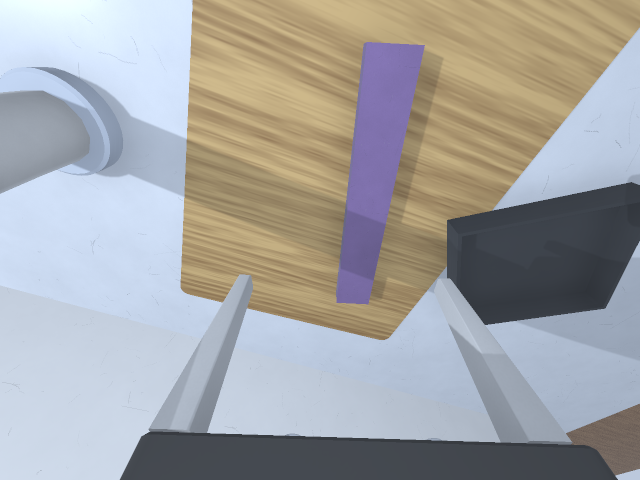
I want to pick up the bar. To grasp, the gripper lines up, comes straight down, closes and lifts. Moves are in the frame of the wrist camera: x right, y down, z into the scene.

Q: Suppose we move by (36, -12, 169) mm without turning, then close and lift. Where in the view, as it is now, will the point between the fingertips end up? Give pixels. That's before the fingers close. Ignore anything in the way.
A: (360, 249)

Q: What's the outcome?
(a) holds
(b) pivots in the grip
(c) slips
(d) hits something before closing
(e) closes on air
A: a
